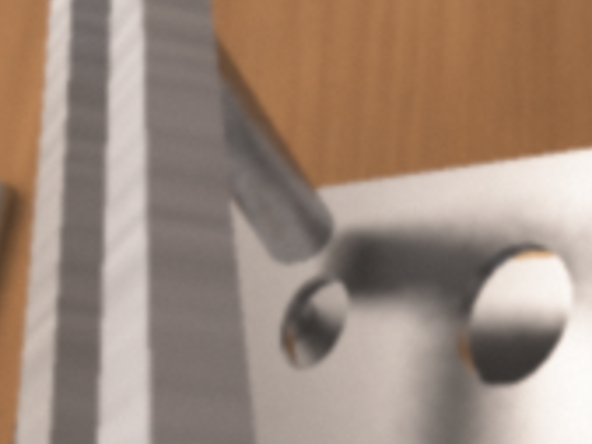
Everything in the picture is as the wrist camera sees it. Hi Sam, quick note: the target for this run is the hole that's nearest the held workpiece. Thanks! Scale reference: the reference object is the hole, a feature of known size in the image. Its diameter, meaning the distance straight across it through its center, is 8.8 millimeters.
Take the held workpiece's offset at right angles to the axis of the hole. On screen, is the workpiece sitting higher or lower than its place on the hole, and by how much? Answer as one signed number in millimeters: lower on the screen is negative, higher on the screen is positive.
+6.2 mm
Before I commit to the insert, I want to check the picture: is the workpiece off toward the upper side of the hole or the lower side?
It's off toward the upper side in the picture.
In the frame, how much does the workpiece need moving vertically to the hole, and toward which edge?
6.2 mm, toward the bottom edge
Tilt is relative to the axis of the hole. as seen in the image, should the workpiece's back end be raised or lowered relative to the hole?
it should be lowered.
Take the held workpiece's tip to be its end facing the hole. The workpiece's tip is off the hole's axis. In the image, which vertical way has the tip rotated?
Down
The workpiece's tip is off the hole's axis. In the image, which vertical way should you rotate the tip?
Up
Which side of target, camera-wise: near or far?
Far.
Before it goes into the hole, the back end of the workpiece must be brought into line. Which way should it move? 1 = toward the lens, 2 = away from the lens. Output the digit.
2
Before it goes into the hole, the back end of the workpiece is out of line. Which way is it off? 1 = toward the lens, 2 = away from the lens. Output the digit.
1
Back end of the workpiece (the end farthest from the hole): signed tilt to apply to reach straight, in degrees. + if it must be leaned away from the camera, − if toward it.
8°
